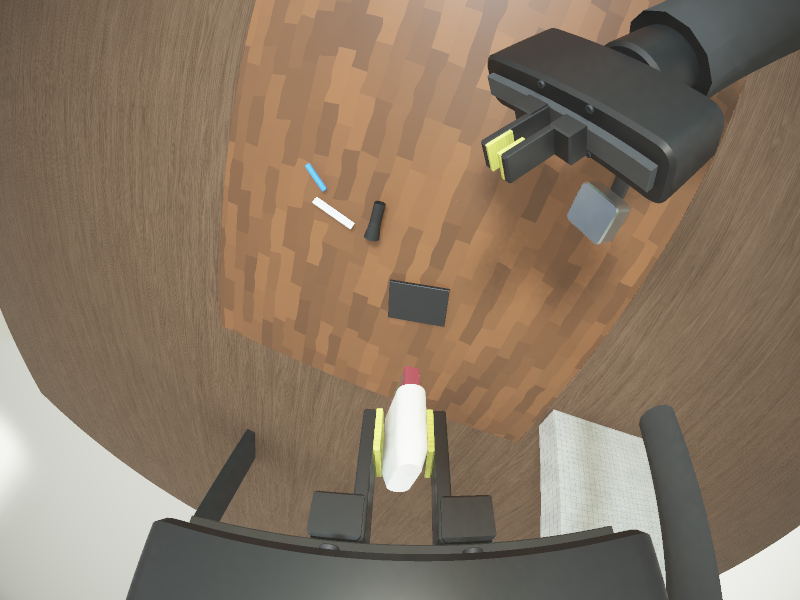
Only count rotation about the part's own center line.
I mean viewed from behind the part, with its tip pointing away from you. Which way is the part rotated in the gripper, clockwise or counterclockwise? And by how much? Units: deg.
clockwise, 16°
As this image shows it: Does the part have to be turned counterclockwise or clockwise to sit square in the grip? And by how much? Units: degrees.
counterclockwise, 16°
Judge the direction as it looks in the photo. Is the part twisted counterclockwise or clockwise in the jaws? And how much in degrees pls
clockwise, 16°
